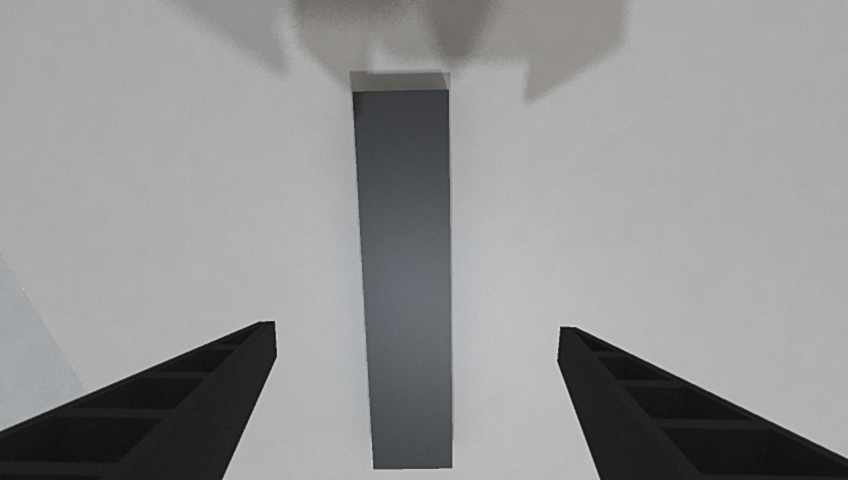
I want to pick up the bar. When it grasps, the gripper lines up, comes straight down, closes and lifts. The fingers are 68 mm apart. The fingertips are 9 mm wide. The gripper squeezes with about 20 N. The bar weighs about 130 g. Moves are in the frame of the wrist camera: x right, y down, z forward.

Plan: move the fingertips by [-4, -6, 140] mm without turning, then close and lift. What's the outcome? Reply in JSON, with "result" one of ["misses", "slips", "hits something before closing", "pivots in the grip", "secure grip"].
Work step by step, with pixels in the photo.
Open fingertips: [345, 275] and [480, 278]
Their height above the table: 4 mm
Way in: clear.
The fingers overlap it by 15 mm from their tips.
Width at the pads: 41 mm
Once gripped, the pads press on it head-on.
Weight: about 130 g
Center of mass: [408, 291], 6 mm horizontally from the middle of where it's gripped
The pads can hold that.
Answer: {"result": "secure grip"}
